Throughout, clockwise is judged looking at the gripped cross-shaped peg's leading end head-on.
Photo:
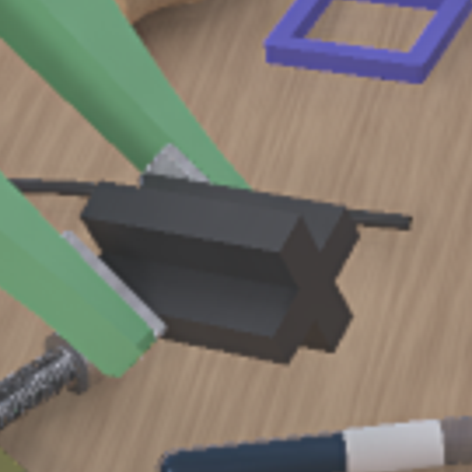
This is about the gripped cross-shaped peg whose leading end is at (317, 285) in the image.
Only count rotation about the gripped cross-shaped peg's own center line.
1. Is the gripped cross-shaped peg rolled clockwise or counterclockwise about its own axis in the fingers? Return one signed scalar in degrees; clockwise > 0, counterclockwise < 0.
-21
